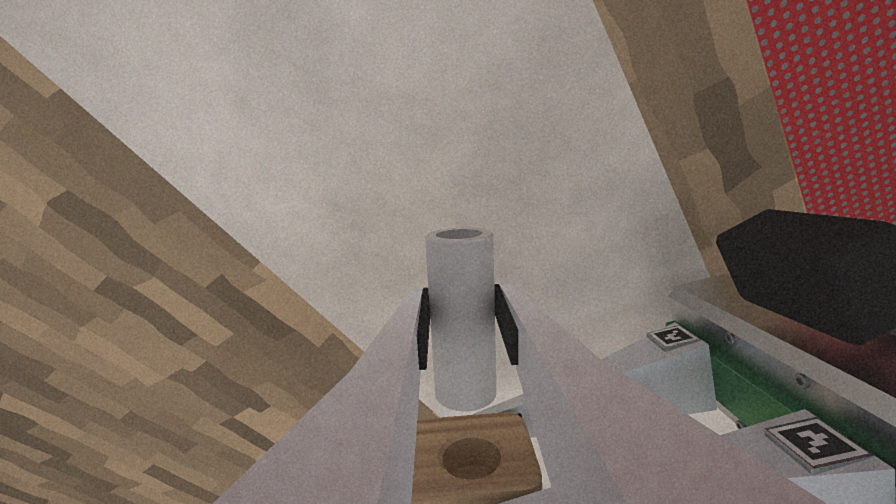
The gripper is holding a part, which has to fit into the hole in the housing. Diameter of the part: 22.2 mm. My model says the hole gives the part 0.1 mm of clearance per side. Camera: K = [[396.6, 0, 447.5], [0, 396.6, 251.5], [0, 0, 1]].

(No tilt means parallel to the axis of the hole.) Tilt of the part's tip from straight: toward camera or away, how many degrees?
Away, 2°
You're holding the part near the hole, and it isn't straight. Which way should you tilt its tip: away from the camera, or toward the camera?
toward
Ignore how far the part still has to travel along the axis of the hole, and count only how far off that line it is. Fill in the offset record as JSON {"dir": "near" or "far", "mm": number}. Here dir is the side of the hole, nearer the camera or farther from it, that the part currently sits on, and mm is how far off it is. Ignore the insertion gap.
{"dir": "near", "mm": 2.9}
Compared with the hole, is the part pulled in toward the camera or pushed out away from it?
Pulled in
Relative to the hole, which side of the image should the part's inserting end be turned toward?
Right
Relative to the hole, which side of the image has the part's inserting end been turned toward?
Left
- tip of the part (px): (465, 391)
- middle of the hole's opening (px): (471, 453)
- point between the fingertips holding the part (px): (461, 299)
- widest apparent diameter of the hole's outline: 59 px
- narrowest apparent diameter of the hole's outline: 41 px
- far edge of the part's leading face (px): (464, 375)
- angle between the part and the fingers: 90°
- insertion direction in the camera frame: [0.08, 0.98, 0.21]
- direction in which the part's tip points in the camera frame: [0.05, 0.97, 0.25]
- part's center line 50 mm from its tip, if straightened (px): (455, 257)
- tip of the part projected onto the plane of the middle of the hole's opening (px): (470, 459)
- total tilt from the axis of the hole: 3°
